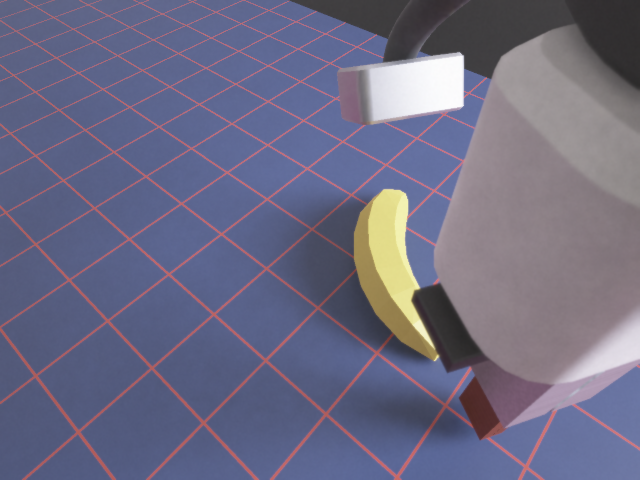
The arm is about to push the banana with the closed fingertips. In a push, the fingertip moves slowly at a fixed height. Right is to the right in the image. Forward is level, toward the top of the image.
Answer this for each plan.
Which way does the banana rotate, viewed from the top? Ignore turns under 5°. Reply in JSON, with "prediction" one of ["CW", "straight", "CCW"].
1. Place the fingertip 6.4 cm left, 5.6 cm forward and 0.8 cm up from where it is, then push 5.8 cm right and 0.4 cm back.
{"prediction": "CCW"}
